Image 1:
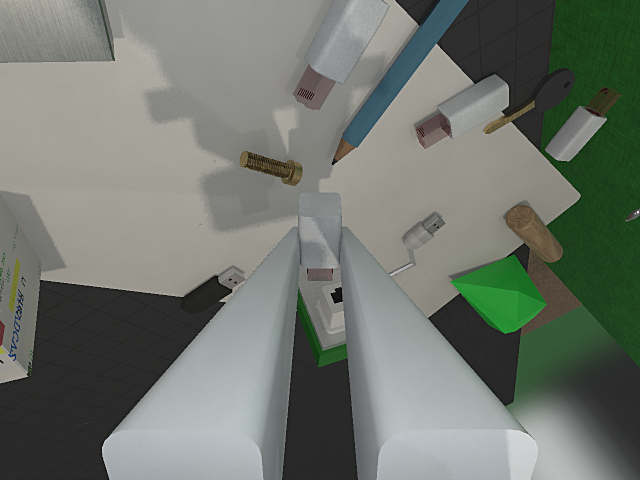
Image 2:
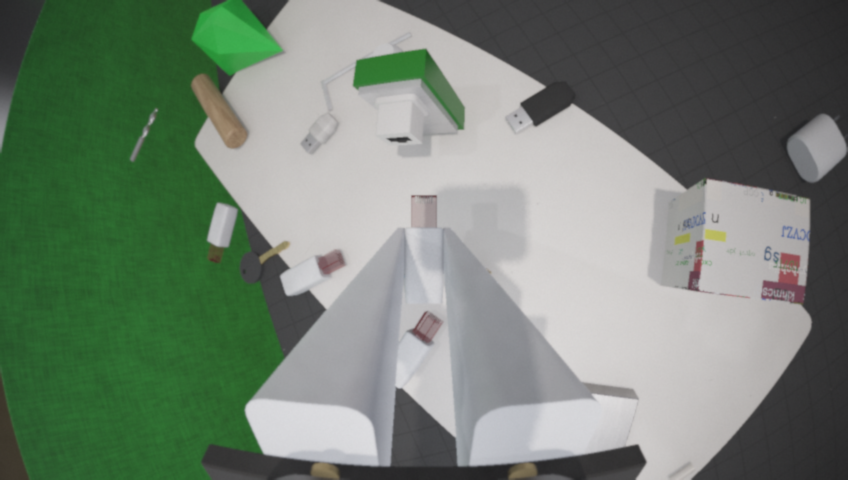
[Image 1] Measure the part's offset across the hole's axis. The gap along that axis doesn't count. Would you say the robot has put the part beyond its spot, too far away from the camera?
No

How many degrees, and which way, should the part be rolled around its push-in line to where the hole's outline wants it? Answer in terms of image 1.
20° counterclockwise.

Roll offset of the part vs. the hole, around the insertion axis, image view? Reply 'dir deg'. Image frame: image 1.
cw 20

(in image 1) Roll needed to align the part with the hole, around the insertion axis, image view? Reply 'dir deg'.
ccw 20

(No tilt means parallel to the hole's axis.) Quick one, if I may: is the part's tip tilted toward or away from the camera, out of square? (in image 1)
Away

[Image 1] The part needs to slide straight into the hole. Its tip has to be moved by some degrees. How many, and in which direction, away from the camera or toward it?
2 degrees, toward the camera.

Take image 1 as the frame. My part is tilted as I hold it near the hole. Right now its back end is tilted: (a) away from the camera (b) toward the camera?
b

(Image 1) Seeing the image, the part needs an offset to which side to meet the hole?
The right

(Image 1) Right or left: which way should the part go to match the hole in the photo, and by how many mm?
Right, 12.7 mm

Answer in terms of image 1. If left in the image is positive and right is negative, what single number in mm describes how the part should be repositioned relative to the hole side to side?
-12.7 mm

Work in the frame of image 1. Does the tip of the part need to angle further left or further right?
Further left

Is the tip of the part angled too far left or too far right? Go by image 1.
Too far right
